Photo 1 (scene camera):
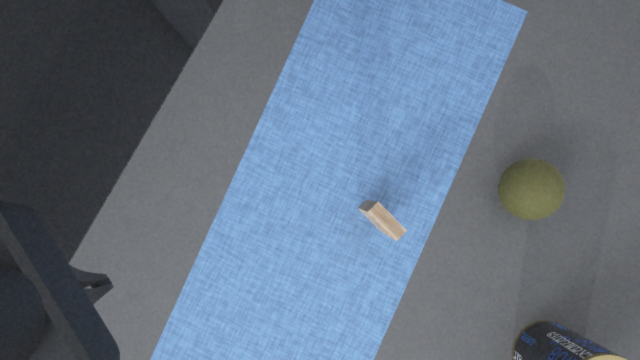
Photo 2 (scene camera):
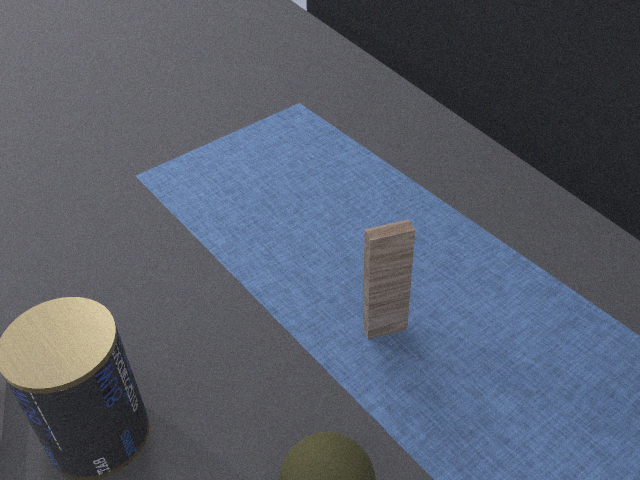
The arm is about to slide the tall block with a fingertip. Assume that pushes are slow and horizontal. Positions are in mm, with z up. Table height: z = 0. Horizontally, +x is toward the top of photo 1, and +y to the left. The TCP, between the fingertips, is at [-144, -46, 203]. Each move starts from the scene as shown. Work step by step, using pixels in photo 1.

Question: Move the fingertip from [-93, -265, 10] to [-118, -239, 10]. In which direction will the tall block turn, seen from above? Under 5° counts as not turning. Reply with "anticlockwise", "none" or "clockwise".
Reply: Center of mass: [379, 217]
Path: [395, 200] to [371, 224]
Looking along the push, its line passes 5 mm left of the center of mass.
Pushing on the left turns it clockwise.
Answer: clockwise

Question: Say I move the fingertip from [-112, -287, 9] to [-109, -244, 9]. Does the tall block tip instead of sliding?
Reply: Center of mass: [379, 217]
Path: [416, 218] to [375, 215]
The push is 9 mm up, and the edge of the base is 7 mm past the center of mass.
Tipping takes table friction over about 0.8, and most tables have less.
Answer: No.

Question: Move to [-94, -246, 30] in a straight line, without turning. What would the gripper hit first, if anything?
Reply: Path of the gripper's tip: [106, 283] to [379, 202]
Height above the table: 203 mm to 30 mm
After 220 mm, a finger hits the tall block at [368, 211].
Answer: The tall block
